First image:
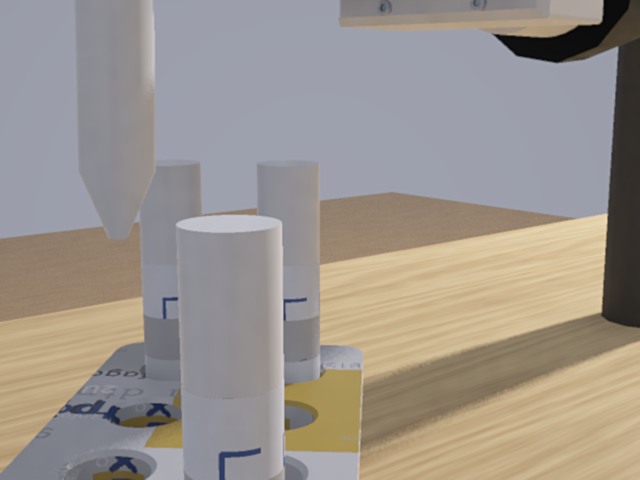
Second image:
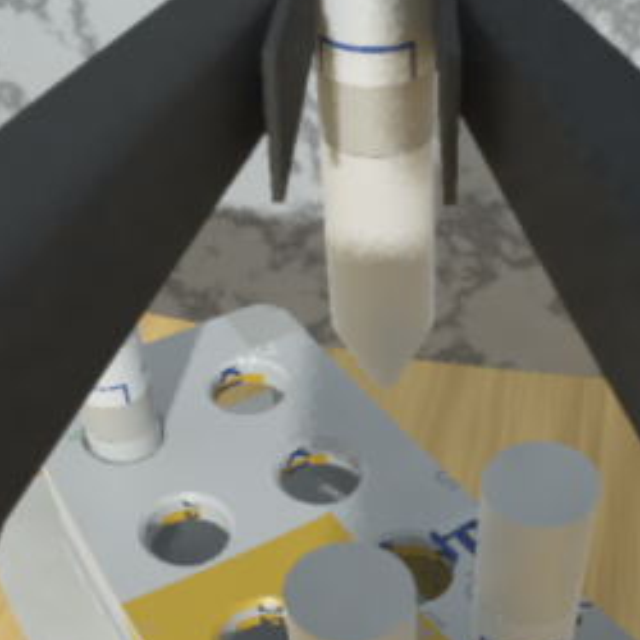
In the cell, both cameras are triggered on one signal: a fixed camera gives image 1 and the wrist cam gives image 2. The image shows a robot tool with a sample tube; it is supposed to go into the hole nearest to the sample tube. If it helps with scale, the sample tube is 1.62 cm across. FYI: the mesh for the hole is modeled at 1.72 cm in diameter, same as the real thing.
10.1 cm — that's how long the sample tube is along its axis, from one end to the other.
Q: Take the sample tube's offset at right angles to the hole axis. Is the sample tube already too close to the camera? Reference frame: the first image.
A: Yes
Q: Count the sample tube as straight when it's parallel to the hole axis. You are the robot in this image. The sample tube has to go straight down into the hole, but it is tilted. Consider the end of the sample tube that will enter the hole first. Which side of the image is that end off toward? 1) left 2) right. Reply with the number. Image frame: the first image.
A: 1
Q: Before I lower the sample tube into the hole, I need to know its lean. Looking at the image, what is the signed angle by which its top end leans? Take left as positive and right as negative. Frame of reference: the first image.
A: -2°
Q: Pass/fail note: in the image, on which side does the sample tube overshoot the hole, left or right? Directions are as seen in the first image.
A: Left
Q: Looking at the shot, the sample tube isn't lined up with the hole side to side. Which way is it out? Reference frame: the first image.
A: Left
